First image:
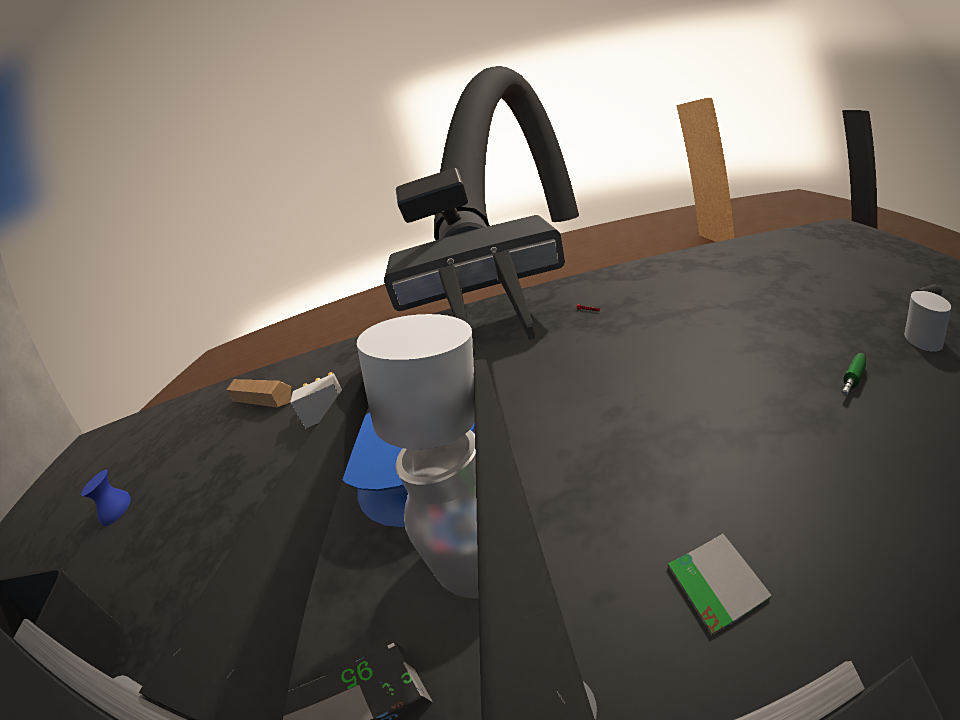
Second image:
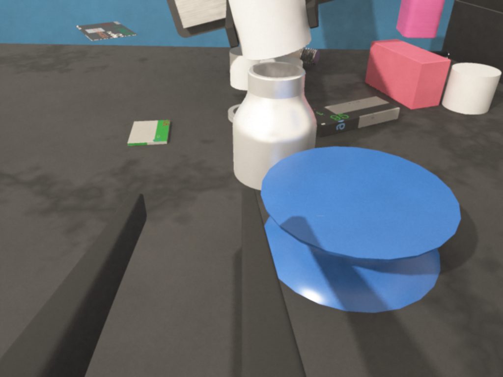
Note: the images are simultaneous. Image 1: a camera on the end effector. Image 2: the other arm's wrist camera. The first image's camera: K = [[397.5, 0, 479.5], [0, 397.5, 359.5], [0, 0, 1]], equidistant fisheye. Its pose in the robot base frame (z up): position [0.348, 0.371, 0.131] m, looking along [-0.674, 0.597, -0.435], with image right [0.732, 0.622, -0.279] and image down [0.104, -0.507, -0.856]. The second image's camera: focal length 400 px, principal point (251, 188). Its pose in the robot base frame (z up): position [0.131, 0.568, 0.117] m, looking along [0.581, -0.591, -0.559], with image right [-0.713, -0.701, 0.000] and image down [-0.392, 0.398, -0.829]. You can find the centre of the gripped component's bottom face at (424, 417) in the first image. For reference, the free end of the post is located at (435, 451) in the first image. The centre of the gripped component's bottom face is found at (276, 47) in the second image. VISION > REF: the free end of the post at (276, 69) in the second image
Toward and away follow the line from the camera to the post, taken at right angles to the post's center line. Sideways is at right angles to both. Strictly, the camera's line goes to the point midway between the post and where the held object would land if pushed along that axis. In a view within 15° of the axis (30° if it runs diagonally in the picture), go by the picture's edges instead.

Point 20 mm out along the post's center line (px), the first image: (412, 400)
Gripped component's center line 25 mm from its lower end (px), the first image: (414, 343)
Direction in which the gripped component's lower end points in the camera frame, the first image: [0.04, 0.90, 0.44]
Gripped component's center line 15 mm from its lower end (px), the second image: (269, 13)
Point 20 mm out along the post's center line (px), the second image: (278, 26)
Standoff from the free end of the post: 11.4 mm
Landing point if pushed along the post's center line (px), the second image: (275, 72)
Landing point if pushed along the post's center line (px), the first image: (436, 445)
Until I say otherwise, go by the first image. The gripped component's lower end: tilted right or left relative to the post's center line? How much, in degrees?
Left, 13°
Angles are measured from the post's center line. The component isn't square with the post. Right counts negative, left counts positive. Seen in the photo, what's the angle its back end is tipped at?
-13°
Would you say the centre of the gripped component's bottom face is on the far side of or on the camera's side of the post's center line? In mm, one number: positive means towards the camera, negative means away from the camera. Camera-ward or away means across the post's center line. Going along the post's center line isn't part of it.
-3.0
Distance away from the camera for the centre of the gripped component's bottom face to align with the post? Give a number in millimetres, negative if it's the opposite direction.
-3.0
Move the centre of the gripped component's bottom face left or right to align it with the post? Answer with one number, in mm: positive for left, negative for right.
+1.4
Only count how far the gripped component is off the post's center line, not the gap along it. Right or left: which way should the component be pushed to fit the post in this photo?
It should be pushed to the left.
